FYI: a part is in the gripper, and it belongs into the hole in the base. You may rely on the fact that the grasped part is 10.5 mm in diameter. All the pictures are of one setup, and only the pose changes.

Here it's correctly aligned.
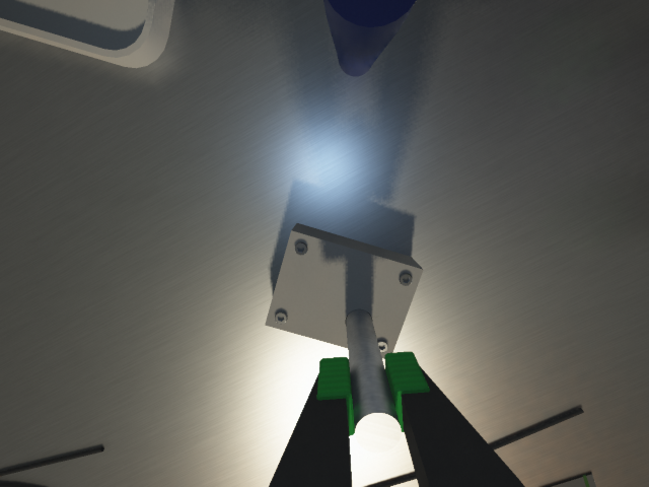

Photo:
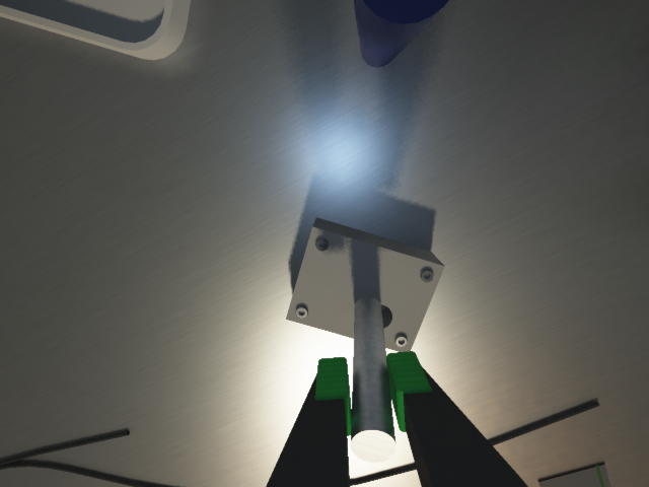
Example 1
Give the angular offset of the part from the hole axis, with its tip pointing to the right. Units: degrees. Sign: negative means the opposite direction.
4
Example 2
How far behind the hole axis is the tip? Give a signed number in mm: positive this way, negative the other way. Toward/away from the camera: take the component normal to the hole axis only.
-6
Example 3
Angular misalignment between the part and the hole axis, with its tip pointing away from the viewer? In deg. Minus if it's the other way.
-6
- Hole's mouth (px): (378, 317)

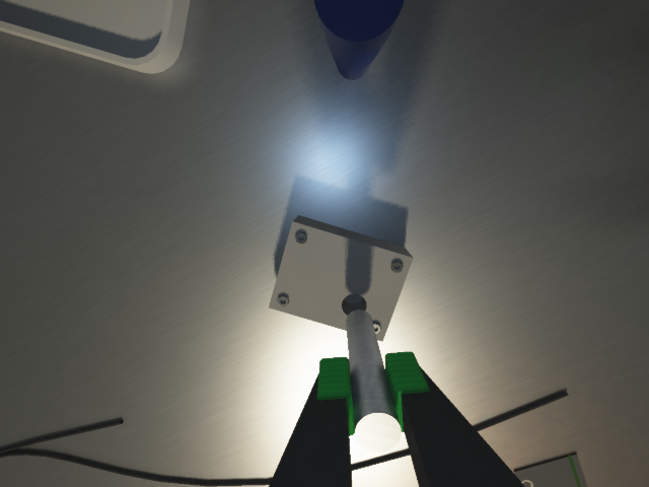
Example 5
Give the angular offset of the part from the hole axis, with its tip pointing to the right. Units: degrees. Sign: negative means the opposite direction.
-2
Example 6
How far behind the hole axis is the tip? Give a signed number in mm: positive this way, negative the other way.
2
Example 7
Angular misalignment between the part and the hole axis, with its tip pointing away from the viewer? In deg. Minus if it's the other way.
0
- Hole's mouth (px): (354, 305)

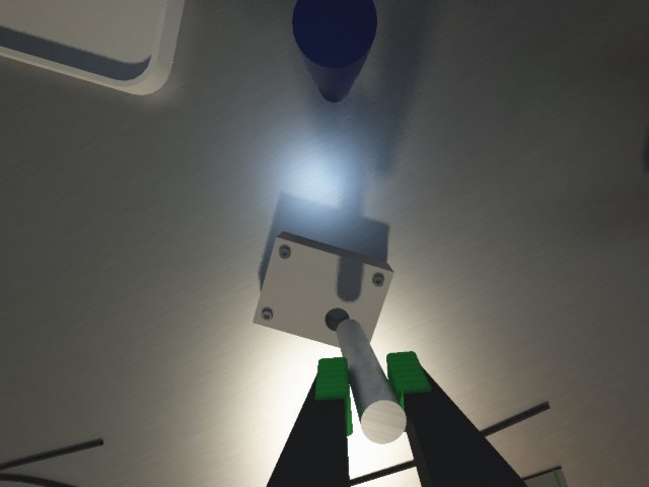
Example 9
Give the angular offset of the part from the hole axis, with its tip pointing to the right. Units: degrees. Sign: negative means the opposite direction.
-5
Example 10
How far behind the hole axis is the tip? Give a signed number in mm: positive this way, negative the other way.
0
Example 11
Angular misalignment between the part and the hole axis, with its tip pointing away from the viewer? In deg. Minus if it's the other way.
4
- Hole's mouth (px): (337, 319)

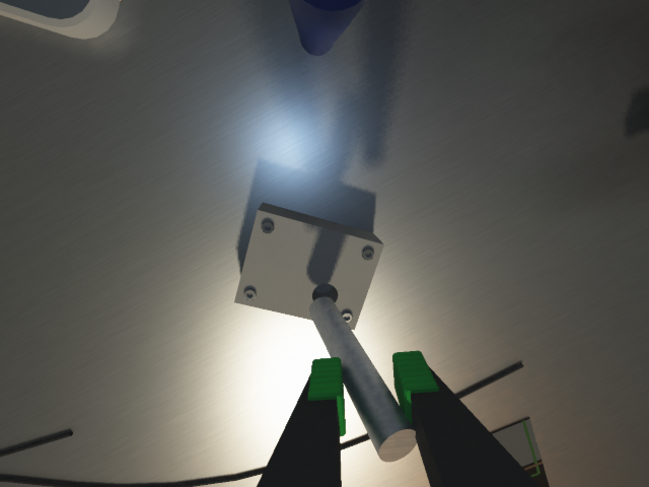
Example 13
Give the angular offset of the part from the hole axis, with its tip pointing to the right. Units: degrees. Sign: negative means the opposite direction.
-12
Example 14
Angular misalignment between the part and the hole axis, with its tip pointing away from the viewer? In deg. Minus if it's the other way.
-11
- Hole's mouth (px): (325, 295)
